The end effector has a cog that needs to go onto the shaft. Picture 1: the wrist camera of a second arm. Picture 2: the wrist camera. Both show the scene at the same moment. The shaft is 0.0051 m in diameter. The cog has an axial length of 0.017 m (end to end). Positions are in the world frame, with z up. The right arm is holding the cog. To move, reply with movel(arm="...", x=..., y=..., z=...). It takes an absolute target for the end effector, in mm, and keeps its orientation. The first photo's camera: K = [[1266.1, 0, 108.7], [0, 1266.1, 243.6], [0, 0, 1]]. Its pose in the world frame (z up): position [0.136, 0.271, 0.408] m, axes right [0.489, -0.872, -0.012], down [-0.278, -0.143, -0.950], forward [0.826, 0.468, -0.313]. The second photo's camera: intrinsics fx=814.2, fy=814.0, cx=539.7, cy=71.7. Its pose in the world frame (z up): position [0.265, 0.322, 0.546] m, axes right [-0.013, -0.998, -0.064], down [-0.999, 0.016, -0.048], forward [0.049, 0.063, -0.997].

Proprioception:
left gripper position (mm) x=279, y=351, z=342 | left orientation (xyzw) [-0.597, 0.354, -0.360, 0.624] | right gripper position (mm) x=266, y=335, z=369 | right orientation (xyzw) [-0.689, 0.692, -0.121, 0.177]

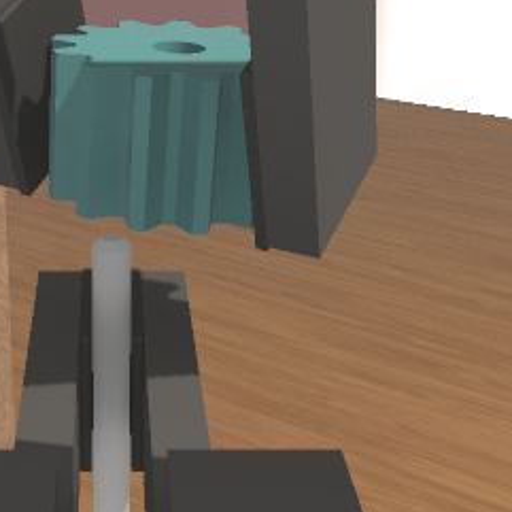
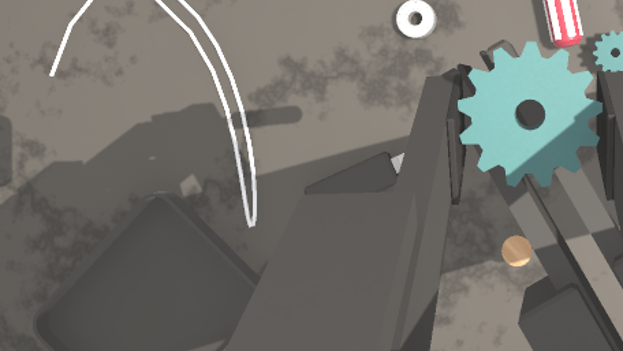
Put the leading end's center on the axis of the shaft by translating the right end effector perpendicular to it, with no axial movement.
movel(arm="right", x=271, y=345, z=369)
